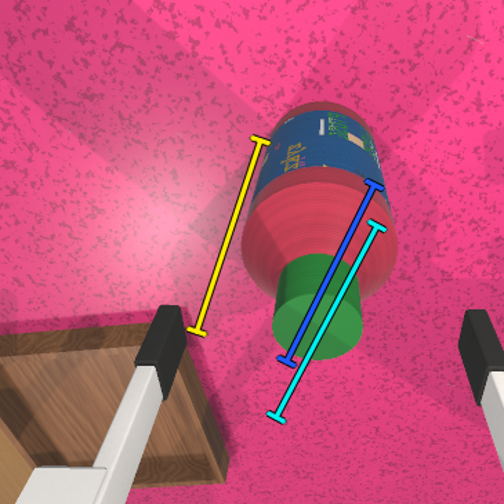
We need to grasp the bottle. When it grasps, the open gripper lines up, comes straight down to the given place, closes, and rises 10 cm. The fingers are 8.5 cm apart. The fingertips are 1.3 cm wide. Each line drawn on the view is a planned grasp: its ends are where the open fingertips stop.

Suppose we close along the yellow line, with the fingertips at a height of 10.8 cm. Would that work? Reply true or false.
false
